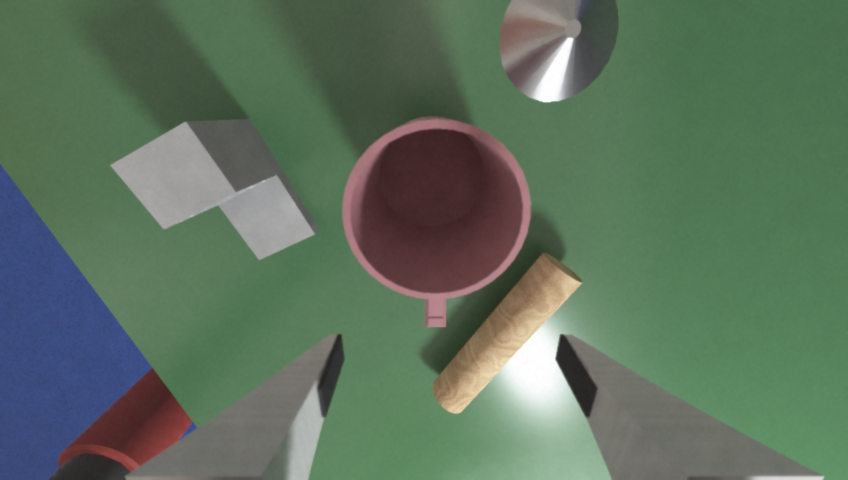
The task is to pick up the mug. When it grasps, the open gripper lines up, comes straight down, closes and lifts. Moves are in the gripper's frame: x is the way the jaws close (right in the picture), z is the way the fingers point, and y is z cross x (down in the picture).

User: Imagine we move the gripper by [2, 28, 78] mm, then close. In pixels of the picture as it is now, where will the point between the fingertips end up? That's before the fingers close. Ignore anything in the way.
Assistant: [442, 297]

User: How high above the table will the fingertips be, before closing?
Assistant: 64 mm

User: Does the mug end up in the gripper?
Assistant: Yes
